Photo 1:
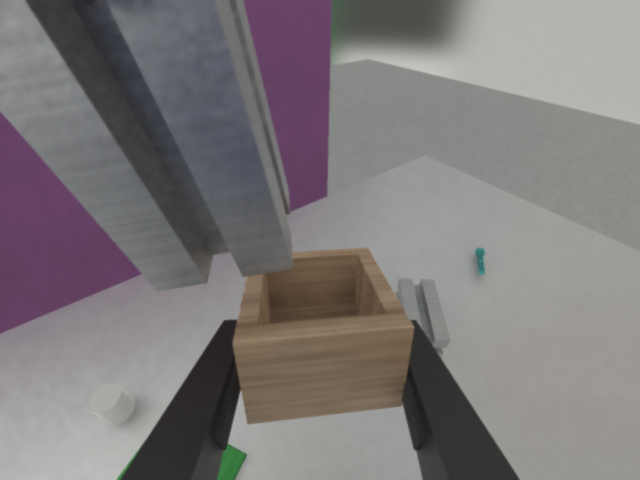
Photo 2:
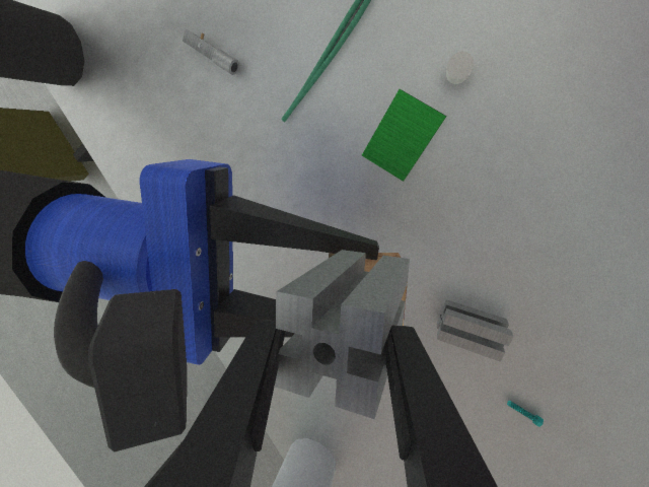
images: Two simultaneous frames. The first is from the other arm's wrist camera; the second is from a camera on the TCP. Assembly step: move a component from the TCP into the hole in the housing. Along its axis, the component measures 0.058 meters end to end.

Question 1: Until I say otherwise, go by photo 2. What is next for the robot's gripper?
Tilt the component's rear end 16° right and 12° away from the camera, pivoting on its tip. Shift the component 4 mm left and 21 mm away from the camera. Then guide it straight in.
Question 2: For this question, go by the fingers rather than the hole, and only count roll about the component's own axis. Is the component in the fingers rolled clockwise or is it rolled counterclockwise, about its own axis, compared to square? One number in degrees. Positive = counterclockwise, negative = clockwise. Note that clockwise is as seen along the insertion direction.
-1
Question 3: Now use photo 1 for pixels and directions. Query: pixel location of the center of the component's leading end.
(232, 233)
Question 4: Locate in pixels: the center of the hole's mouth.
(316, 283)
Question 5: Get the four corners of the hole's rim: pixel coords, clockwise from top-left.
(264, 260), (357, 254), (386, 313), (257, 324)
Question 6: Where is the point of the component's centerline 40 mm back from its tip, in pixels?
(149, 52)
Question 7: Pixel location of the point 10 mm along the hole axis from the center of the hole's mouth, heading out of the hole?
(316, 251)
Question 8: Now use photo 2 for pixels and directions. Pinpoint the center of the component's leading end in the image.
(371, 286)
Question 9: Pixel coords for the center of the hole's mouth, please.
(365, 307)
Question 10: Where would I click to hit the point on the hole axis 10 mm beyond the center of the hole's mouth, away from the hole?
(367, 318)
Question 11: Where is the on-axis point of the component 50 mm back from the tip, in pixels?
(334, 339)
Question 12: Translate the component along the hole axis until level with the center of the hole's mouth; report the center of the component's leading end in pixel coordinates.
(368, 271)
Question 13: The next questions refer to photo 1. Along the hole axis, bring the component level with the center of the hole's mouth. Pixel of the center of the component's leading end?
(240, 287)
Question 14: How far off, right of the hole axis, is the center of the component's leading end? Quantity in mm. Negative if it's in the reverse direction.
-21
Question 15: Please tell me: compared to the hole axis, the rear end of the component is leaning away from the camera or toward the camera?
toward
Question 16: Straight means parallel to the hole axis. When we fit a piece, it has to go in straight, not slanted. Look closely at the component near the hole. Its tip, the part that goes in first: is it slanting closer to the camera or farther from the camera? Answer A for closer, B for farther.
B
